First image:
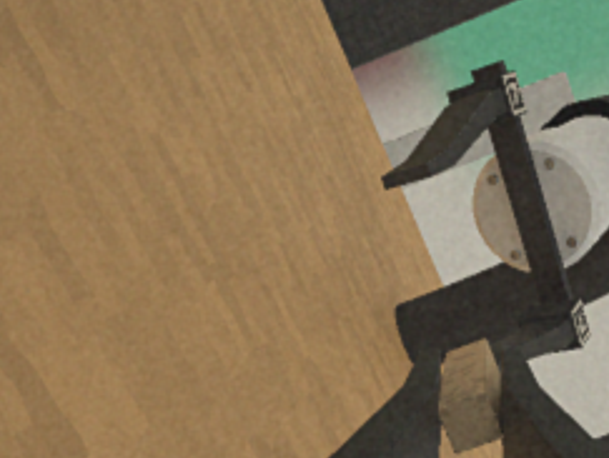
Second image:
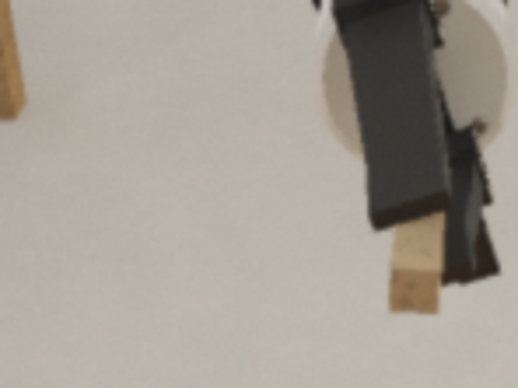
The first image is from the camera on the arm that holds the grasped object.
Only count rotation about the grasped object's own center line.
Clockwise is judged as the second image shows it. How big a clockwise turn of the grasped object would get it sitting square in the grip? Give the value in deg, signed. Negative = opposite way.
-21
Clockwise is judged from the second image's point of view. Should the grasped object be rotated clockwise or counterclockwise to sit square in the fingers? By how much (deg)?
21° counterclockwise
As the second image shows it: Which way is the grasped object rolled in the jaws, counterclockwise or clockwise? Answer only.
Clockwise
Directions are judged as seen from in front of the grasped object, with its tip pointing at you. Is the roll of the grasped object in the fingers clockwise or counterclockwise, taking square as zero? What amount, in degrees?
21° clockwise
